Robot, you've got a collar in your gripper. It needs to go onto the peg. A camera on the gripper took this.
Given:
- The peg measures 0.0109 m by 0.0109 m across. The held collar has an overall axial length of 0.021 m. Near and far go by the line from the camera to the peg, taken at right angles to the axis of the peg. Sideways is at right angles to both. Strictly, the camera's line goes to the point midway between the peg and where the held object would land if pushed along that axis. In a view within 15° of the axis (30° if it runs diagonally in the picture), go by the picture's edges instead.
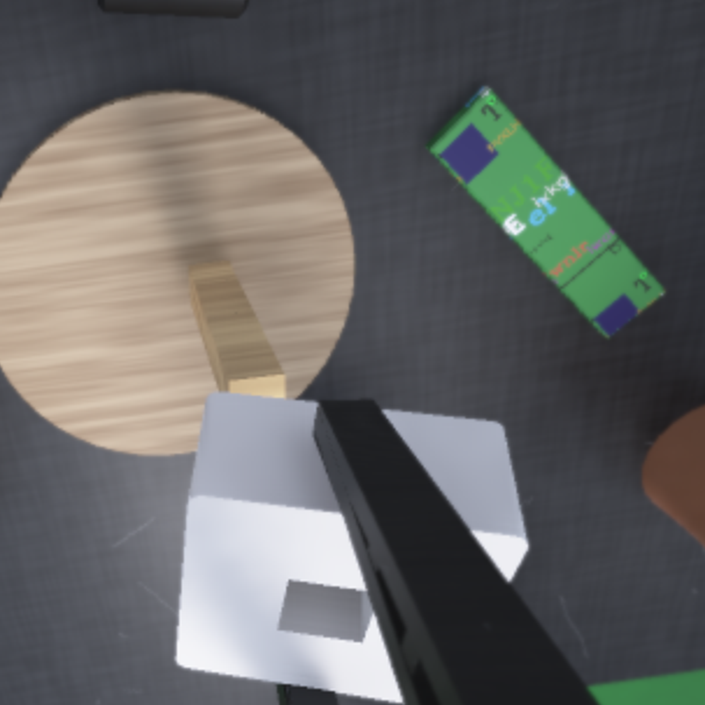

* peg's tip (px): (257, 402)
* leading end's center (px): (327, 502)
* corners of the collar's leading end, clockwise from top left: (206, 388), (508, 421), (429, 598), (191, 564)
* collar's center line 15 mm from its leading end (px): (327, 578)
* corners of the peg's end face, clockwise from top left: (228, 381), (284, 374), (285, 422), (231, 429)
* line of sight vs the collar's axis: 47 degrees
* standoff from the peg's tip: 38.2 mm
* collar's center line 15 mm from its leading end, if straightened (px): (355, 562)
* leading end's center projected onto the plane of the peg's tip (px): (277, 392)
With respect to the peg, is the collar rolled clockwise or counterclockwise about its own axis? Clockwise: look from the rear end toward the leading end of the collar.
clockwise
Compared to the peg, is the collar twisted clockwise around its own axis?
yes
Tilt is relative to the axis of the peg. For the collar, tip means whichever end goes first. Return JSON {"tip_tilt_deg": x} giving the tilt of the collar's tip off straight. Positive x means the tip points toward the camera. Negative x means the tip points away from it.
{"tip_tilt_deg": 6}
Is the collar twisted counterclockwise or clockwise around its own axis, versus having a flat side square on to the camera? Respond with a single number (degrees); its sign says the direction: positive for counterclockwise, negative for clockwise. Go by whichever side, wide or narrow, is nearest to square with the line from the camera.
-9
